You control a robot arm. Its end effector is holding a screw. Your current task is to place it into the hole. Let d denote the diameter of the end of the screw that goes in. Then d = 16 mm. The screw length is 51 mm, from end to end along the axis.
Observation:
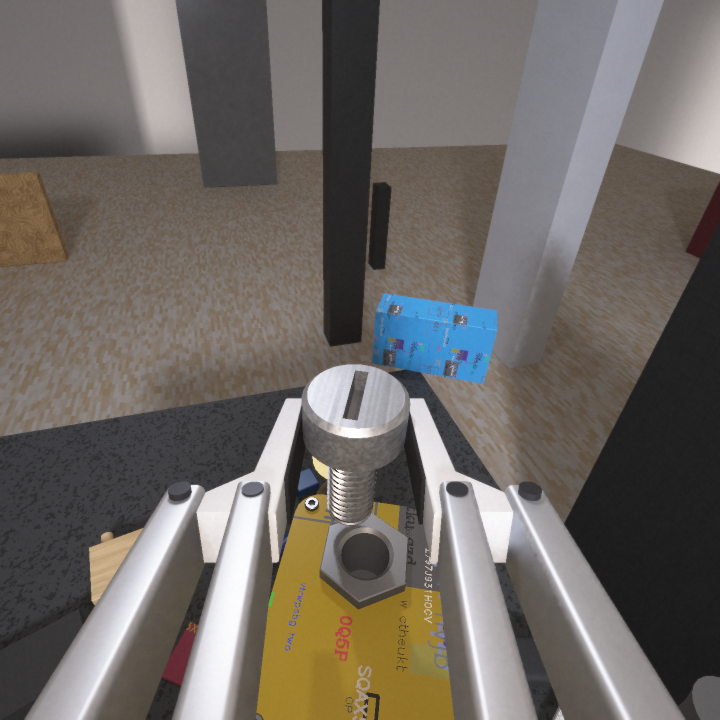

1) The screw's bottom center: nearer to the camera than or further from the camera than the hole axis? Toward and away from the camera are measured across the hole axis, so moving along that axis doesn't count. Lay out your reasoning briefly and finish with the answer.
Bottom at (350,506), hole at (365,552)
Gap along the axis ≈ 8.3 mm
Pushed straight in, it lands at (349,521)
Its miss has a component of 30.1 px further from the camera
Scale that way ≈ 2.64 px/mm
Offset = 30.1 / 2.64 = 11.4 mm
Final answer: Further
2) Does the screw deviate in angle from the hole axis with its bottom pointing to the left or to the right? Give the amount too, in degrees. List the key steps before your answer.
Bottom at (350,506)
50 mm back along its center line: (356,396)
If it were straight, that would be at (355,396)
The difference has a component of 0.5 px to the right
At about 3.58 px/mm, that's 0.5 / 3.58 = 0.1 mm
Its top leans asin(0.1 / 50) = 0° that way
Final answer: 0 degrees
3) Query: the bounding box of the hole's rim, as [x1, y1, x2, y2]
[341, 530, 389, 576]
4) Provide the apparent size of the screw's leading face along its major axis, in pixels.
42 px
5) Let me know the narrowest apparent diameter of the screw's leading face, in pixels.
36 px
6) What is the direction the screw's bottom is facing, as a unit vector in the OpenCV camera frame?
[-0.04, 0.81, 0.58]
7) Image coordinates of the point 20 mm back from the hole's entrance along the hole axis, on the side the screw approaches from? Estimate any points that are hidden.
(368,516)
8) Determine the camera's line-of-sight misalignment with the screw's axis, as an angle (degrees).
36 degrees
